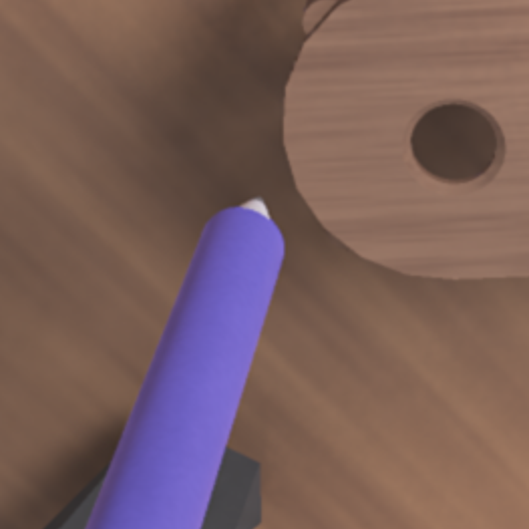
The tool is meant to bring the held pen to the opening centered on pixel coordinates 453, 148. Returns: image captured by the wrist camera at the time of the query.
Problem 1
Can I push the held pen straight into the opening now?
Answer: Not yet. Swing the held pen's tail end 3 deg right and 4 deg to the far side, pivoting on its leading end. Shift the held pen 19 mm right and 4 mm to the near side. Then guide it straight in.

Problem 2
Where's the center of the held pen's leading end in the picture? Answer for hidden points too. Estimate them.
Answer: (258, 200)

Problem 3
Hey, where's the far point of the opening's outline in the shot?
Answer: (448, 187)

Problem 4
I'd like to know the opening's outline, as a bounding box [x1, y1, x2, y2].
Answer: [410, 107, 496, 187]

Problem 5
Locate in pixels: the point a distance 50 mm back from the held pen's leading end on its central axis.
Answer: (171, 449)

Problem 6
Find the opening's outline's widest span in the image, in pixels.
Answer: 87 px

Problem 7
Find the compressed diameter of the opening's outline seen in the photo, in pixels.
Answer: 80 px

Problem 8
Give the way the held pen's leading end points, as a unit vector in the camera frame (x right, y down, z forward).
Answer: [0.02, -0.53, 0.85]

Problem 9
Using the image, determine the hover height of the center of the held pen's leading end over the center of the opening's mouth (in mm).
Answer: 9 mm

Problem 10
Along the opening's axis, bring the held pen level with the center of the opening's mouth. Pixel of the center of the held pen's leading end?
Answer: (266, 159)

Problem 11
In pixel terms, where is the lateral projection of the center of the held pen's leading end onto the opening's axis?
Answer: (452, 188)
